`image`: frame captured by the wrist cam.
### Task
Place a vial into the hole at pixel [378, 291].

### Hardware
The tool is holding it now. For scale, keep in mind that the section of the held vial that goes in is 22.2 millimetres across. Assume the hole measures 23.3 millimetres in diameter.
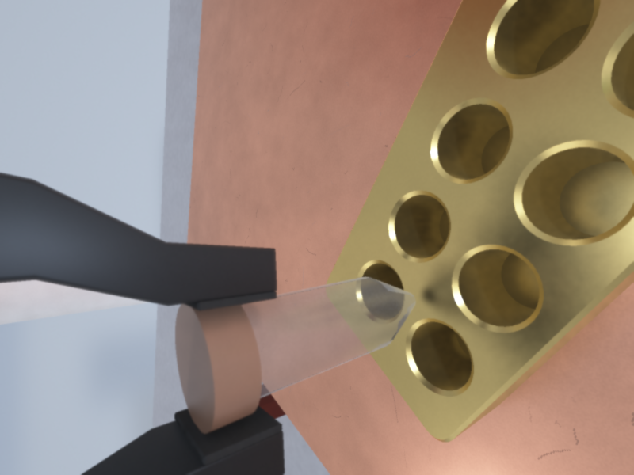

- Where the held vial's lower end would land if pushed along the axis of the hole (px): x=419, y=297
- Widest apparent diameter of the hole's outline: 58 px
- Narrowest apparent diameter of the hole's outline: 42 px
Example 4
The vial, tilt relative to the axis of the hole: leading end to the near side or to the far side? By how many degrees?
1 deg to the near side
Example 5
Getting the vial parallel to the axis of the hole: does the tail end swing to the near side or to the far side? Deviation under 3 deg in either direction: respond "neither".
neither
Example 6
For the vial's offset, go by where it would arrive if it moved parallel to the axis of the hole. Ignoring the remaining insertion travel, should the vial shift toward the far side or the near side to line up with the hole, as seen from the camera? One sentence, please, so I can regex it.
It should shift toward the far side.
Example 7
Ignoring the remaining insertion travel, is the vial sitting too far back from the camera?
No.
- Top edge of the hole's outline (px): x=371, y=264
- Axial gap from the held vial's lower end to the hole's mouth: 5.8 mm
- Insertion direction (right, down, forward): [0.79, -0.03, 0.61]
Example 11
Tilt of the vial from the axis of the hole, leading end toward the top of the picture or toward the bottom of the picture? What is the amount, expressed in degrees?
2 deg up
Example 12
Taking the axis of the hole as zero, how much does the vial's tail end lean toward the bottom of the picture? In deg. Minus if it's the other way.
2
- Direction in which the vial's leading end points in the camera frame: [0.79, -0.07, 0.61]
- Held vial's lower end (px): x=409, y=300
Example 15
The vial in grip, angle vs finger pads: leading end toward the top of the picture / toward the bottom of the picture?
Up
